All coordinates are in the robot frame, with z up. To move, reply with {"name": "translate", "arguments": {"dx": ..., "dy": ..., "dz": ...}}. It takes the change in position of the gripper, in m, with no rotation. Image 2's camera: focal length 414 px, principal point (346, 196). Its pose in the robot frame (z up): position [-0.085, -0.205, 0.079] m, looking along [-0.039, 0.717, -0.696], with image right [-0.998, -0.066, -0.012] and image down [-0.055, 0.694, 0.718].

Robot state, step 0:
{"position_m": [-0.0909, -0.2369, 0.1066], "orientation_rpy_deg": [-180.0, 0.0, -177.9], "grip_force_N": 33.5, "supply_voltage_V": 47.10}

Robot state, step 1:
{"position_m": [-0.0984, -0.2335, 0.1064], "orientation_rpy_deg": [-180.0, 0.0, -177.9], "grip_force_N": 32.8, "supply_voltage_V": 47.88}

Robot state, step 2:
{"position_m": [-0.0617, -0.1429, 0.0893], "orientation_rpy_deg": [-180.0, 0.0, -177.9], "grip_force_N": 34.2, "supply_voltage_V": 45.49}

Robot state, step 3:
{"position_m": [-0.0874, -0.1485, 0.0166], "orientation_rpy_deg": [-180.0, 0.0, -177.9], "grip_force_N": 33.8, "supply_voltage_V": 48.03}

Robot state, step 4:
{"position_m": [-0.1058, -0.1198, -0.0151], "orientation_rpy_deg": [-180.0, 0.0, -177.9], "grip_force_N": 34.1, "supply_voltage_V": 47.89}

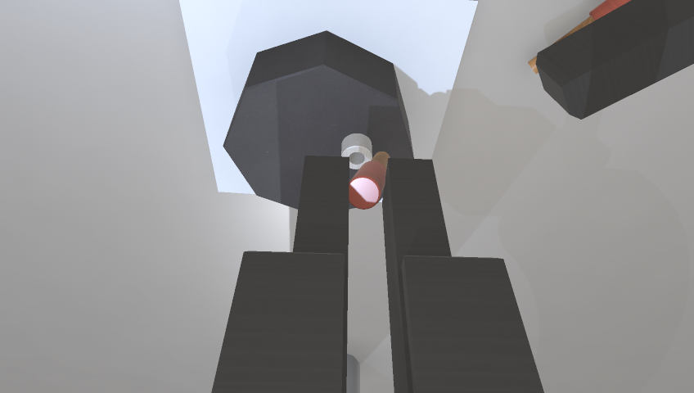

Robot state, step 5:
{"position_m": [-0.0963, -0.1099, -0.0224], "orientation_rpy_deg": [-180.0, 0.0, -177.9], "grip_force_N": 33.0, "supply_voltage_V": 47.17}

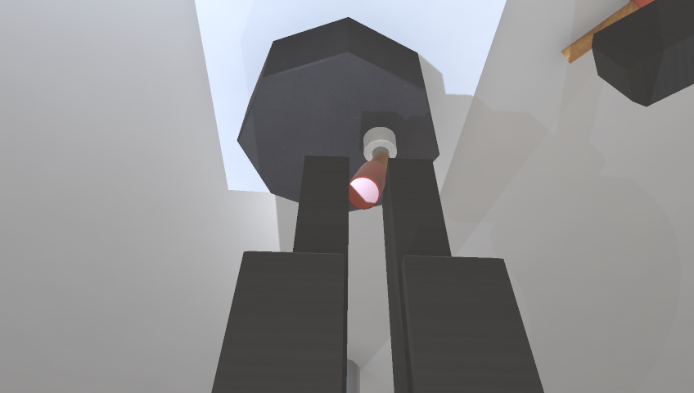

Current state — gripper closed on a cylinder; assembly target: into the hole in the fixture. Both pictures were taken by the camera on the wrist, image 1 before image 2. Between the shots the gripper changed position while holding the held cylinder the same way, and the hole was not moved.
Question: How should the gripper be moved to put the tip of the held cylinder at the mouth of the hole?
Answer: {"name": "translate", "arguments": {"dx": 0.0003, "dy": 0.0009, "dz": -0.0052}}

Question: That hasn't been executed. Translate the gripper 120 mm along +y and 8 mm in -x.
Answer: {"name": "translate", "arguments": {"dx": -0.0080, "dy": 0.1200, "dz": 0.0000}}
